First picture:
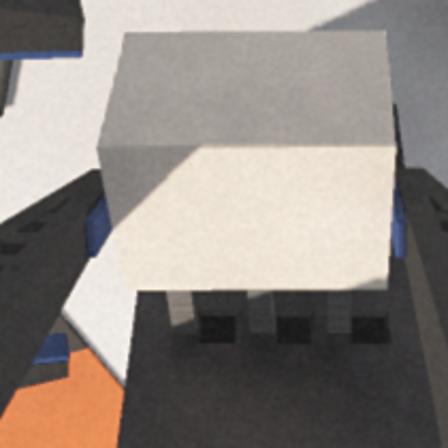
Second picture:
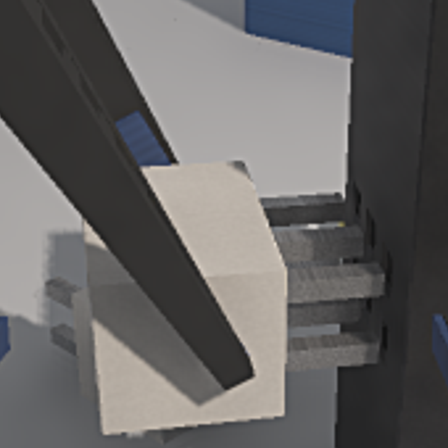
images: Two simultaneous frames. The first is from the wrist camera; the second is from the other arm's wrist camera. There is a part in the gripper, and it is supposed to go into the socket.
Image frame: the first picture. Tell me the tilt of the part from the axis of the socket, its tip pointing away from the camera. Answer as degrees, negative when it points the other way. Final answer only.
0
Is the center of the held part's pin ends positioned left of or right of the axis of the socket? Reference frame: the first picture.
Left
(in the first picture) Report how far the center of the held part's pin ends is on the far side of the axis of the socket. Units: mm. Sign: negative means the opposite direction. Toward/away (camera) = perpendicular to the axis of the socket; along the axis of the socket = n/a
-1.8
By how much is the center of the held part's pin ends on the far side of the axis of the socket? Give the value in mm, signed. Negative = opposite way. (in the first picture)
-1.8
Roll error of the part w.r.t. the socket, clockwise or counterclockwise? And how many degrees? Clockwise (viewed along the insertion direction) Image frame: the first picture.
2° clockwise
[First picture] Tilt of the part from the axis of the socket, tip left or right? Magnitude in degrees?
3° right
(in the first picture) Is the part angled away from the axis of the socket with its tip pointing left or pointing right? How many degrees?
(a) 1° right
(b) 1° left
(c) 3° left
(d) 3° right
d
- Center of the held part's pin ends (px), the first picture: (264, 295)
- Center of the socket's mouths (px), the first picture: (293, 298)
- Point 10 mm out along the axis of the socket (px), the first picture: (294, 256)
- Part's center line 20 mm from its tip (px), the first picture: (258, 206)
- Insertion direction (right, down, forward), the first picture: [-0.05, 0.72, 0.69]
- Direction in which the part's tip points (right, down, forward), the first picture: [0.00, 0.73, 0.69]
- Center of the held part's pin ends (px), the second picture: (358, 274)
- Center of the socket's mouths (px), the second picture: (368, 268)
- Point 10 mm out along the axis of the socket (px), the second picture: (308, 272)
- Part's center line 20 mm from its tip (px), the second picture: (234, 284)
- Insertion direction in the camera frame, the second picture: [0.99, -0.06, 0.13]
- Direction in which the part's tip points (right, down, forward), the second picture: [0.98, -0.09, 0.17]
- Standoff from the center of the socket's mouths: 2.7 mm
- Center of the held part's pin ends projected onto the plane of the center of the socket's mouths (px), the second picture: (375, 273)
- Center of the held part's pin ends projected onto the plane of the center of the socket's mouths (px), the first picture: (263, 305)
